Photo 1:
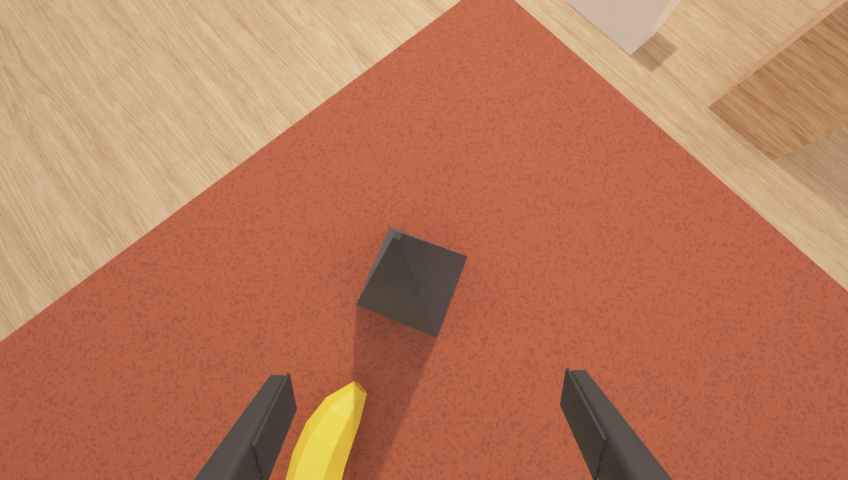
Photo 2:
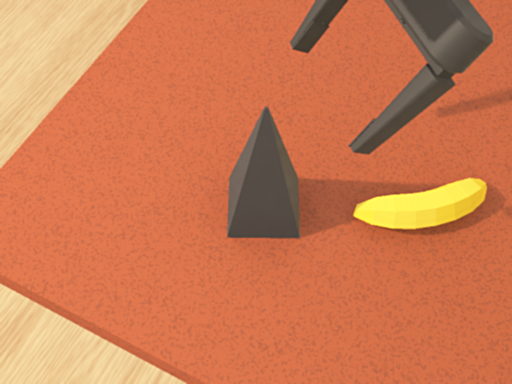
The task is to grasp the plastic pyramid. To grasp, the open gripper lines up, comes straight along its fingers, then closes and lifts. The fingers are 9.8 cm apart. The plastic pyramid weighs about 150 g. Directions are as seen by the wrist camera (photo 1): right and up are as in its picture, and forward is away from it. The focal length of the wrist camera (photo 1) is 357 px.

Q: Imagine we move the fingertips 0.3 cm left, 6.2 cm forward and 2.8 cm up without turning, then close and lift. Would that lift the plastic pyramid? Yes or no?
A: Yes

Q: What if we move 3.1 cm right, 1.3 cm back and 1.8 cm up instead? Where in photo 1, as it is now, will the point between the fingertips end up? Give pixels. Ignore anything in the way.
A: [524, 351]

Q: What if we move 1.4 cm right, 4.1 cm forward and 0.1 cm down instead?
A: [456, 354]

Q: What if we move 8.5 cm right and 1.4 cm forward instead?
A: [637, 374]
